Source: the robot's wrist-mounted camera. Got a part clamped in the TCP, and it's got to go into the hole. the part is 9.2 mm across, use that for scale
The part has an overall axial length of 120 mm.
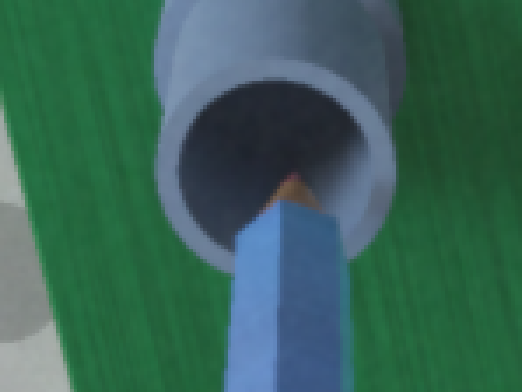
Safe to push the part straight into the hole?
Yes. It's lined up and straight, so guide it straight in.
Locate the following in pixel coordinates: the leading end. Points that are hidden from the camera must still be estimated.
[294, 178]
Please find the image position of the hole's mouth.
[275, 171]
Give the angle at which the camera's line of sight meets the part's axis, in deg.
23°
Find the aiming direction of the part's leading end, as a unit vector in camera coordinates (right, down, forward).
[0.06, -0.20, 0.98]
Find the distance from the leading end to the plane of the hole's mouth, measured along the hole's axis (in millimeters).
1.6 mm
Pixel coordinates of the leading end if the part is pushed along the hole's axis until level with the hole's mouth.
[294, 171]
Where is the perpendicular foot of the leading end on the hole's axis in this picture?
[275, 179]
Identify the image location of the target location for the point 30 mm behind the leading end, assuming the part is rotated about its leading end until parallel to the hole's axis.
[291, 342]
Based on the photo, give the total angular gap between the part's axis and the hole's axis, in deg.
0°
